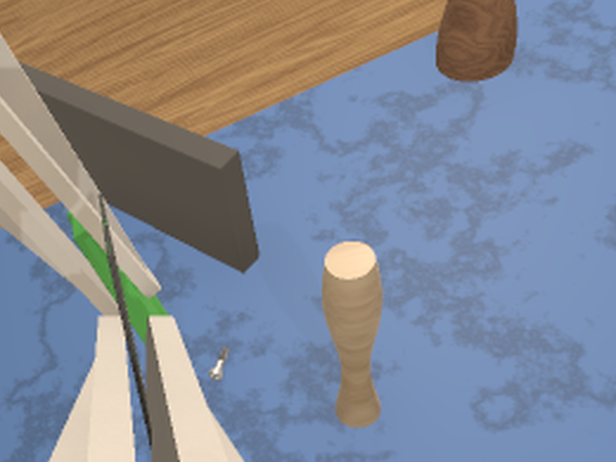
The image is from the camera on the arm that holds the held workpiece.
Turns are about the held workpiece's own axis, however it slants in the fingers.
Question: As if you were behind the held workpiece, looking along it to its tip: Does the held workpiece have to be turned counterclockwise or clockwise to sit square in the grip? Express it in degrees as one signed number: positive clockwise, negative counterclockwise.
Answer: 13
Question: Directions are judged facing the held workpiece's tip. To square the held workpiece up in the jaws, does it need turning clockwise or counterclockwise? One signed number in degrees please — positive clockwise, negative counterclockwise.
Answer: -13
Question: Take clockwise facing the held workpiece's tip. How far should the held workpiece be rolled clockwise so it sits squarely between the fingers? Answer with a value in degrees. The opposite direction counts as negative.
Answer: -13
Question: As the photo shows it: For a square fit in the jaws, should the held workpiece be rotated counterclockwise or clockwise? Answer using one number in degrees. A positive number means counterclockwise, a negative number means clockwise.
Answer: -13
